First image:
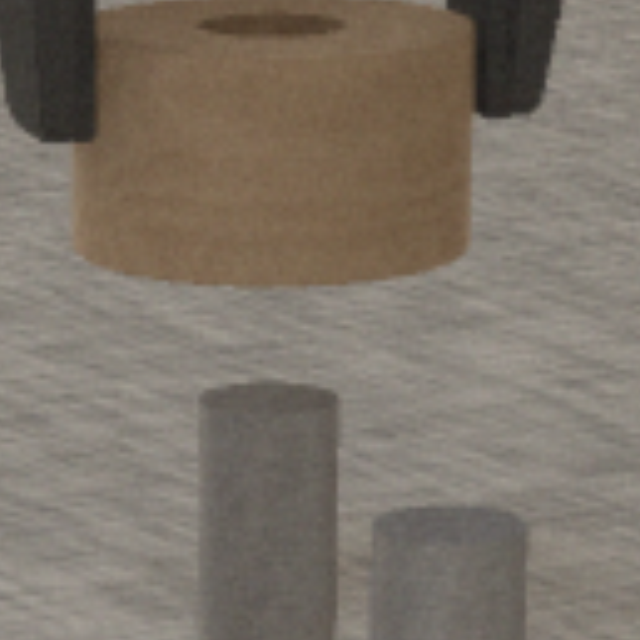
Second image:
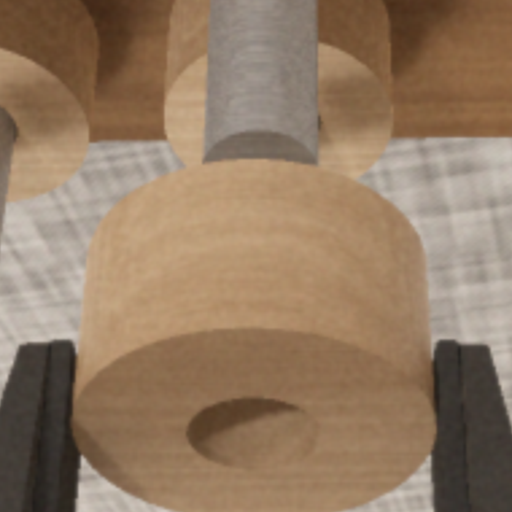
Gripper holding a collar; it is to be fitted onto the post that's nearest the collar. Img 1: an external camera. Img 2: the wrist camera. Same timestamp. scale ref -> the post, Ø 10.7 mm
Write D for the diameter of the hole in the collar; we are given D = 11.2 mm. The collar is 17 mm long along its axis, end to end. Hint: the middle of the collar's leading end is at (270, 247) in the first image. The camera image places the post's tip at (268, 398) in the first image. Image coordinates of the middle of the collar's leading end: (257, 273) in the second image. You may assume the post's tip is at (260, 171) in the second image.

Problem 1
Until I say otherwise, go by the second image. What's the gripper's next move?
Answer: It's lined up and straight, so push it straight on.
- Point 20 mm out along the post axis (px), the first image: (271, 140)
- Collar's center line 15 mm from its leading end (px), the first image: (272, 50)
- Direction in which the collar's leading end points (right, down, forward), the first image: [0.02, 0.95, 0.31]
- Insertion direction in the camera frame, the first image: [0.02, 0.95, 0.31]
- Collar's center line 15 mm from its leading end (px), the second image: (254, 415)
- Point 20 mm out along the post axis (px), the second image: (256, 347)
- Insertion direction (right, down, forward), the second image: [0.00, -0.85, 0.52]
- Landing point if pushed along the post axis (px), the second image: (259, 172)
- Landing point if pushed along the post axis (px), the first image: (268, 398)
